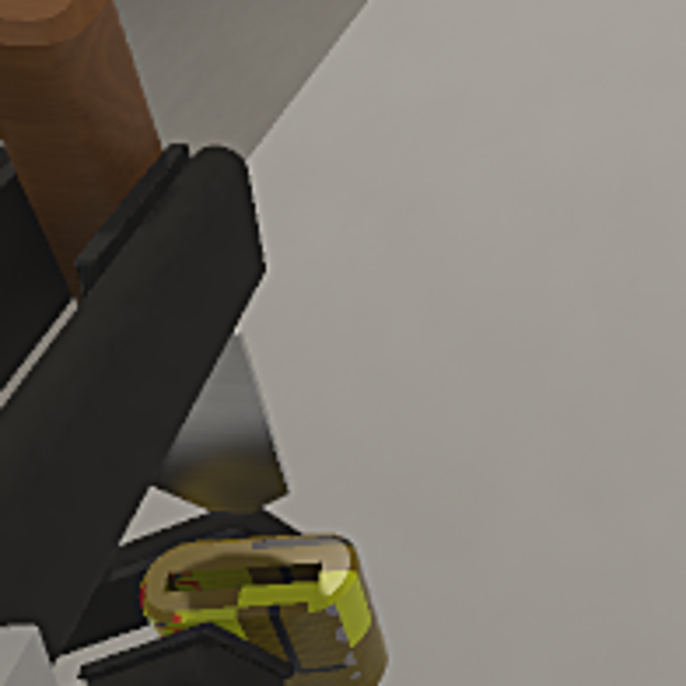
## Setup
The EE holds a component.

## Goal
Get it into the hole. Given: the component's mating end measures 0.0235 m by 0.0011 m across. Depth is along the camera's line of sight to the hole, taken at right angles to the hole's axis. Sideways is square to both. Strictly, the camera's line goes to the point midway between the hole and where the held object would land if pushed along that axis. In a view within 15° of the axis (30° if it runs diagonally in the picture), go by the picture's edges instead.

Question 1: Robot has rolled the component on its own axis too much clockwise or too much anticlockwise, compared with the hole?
clockwise

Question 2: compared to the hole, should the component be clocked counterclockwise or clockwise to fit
counterclockwise

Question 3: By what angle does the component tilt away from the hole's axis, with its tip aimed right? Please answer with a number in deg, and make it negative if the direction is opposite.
-1.0

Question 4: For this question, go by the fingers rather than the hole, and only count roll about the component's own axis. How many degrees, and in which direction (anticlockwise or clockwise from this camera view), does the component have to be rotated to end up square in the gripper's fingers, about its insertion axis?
4.5°, anticlockwise

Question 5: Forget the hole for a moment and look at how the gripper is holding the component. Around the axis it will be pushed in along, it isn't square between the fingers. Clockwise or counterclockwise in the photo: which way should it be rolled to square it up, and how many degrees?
counterclockwise, 4.5 degrees

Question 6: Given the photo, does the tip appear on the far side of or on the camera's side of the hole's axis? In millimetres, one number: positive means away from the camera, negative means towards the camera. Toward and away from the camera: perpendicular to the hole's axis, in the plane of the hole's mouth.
8.1

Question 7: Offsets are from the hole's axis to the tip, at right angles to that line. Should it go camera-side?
Yes.

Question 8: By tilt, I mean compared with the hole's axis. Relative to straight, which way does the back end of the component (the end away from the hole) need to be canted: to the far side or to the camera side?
Far side

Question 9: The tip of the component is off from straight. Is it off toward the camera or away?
away
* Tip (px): (229, 510)
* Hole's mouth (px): (244, 577)
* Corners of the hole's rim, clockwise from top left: (168, 572), (322, 562), (319, 581), (162, 592)
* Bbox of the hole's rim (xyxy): [162, 562, 322, 592]
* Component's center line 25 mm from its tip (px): (198, 431)
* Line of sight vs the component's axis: 33.2°
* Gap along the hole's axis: 8.8 mm
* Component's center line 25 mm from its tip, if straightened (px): (194, 428)
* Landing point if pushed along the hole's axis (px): (241, 536)
